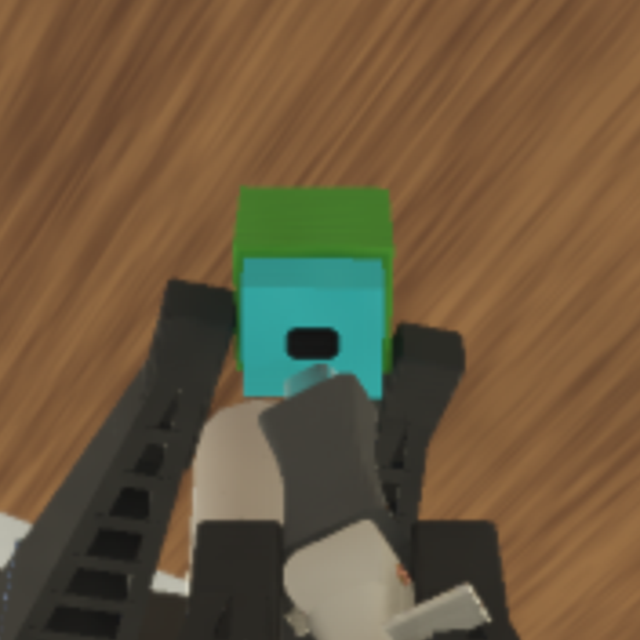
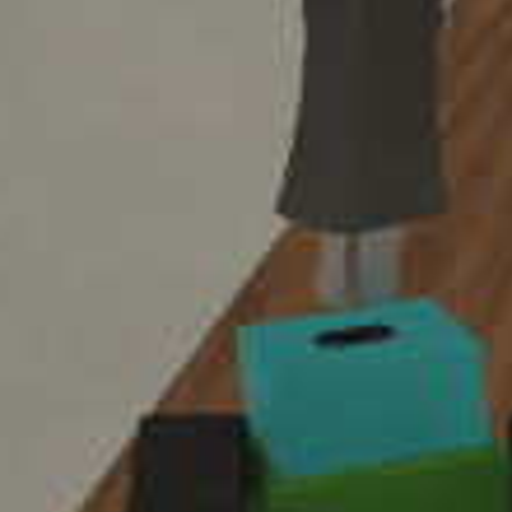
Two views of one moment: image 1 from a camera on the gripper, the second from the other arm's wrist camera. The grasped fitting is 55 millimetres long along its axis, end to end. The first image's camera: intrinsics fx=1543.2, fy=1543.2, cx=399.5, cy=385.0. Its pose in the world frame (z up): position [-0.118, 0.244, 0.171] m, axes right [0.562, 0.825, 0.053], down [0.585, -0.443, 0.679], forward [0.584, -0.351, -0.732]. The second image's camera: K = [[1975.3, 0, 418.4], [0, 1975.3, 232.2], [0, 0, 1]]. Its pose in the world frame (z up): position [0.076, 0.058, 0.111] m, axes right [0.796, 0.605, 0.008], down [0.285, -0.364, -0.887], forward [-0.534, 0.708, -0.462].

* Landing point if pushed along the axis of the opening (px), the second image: (362, 346)

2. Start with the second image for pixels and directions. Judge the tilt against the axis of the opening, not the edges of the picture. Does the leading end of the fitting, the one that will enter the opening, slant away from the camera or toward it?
away
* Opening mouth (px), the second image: (354, 335)

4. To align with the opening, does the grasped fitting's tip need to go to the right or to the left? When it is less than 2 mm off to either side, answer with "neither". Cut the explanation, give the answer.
neither
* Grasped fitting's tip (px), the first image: (311, 382)

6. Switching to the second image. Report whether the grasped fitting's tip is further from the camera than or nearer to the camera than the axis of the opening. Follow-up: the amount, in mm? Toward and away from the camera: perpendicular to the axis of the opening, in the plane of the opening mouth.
Nearer, 3 mm

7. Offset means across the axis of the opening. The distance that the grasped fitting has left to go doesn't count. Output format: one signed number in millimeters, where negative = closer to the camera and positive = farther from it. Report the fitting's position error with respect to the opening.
-3
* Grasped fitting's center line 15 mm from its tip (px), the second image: (367, 122)
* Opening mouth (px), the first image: (312, 343)

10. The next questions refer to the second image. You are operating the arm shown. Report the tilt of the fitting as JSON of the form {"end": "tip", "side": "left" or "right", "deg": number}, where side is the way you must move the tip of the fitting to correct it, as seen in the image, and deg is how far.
{"end": "tip", "side": "right", "deg": 7.7}

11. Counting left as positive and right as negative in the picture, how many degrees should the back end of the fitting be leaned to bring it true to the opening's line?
7.7°
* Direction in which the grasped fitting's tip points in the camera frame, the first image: [-0.16, -0.55, 0.82]
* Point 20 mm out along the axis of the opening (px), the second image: (333, 103)

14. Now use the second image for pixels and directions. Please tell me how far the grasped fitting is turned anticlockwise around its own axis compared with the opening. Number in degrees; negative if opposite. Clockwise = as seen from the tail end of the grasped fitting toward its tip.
27.4

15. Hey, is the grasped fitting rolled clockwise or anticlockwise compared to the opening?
Anticlockwise
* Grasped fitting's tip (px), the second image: (358, 299)
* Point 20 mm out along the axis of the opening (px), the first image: (310, 426)

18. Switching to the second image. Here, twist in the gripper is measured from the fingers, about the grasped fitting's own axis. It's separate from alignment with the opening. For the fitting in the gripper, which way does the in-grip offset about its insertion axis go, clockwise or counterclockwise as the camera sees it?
counterclockwise

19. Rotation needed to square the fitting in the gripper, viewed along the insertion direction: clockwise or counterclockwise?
Clockwise
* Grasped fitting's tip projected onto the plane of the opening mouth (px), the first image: (311, 366)
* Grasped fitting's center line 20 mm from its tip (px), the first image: (330, 480)
